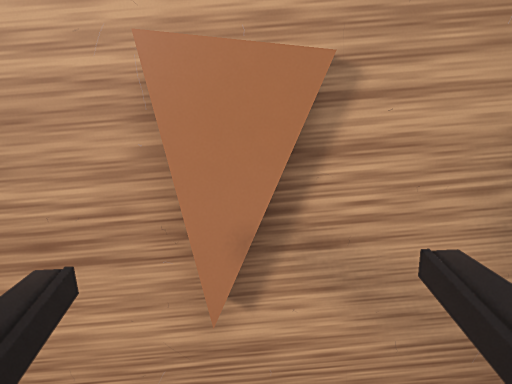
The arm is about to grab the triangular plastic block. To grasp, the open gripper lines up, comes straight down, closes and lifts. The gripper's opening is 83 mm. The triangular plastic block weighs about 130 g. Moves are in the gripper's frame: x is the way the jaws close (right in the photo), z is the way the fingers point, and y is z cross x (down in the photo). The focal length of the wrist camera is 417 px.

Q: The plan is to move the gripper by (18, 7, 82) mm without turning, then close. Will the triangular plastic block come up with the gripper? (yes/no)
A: no

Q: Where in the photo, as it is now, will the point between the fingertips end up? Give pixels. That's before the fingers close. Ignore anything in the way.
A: (287, 190)
